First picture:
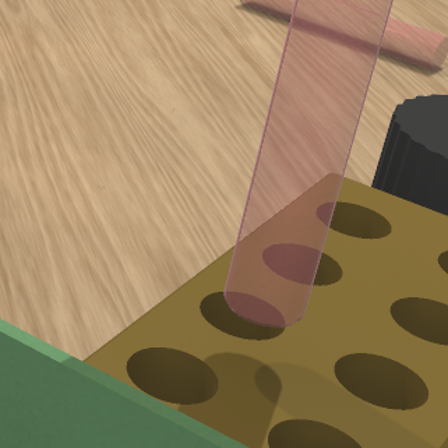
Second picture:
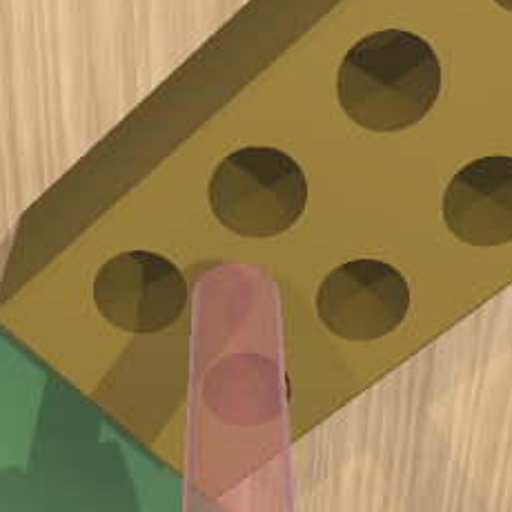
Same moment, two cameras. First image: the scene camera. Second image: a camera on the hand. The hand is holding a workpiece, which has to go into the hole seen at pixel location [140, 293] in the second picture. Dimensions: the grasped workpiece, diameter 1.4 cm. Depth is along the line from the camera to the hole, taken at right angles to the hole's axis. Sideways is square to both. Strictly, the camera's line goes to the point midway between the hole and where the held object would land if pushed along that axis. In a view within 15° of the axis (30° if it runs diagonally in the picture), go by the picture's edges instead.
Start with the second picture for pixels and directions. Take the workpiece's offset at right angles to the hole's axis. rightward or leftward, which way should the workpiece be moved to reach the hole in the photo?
leftward

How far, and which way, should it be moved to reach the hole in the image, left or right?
15.9 mm left

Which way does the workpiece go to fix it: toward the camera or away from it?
Away from the camera, 6.4 mm.
